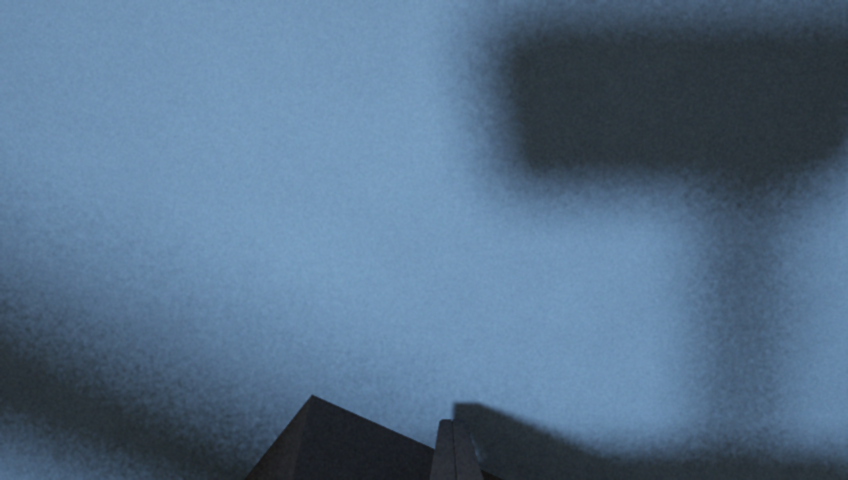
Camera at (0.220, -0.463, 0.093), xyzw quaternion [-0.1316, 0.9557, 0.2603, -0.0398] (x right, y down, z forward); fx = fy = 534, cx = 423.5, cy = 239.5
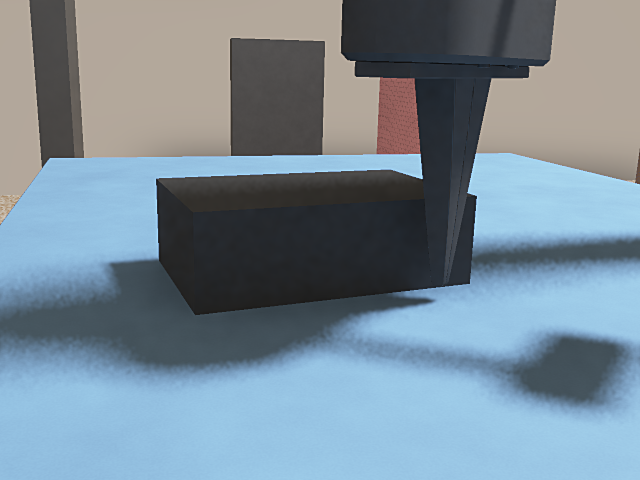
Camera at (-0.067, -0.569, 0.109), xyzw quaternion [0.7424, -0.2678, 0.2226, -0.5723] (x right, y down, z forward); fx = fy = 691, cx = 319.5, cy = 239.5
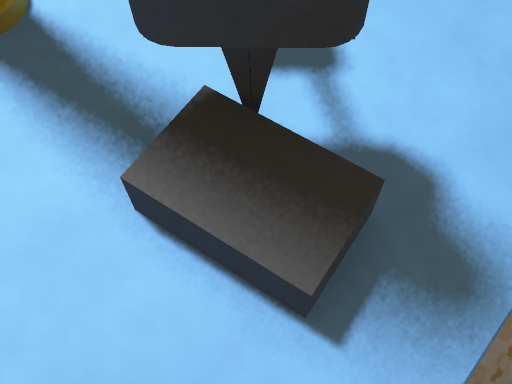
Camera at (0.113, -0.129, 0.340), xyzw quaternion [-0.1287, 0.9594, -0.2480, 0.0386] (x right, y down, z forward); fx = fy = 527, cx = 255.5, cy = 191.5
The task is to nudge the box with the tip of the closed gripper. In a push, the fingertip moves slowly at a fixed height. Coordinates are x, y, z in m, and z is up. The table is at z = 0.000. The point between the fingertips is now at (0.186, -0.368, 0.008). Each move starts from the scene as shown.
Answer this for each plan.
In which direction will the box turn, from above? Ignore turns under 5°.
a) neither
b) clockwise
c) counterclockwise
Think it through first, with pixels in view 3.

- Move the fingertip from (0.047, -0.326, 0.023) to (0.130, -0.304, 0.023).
Center of mass: (252, 195)
Path: (430, 195) to (304, 195)
The line of the push goes through the center of mass.
That leaves almost no lever to turn it.
Answer: a

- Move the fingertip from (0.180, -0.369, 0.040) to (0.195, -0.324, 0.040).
Center of mass: (252, 195)
Path: (259, 93) to (221, 138)
Looking along the push, its line passes 0.038 m right of the center of mass.
Pushing on the right turns it counterclockwise.
Answer: c

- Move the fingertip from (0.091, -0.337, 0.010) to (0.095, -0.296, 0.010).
Center of mass: (252, 195)
Path: (366, 177) to (350, 226)
Looking along the push, its line passes 0.069 m left of the center of mass.
Pushing on the left turns it clockwise.
Answer: b
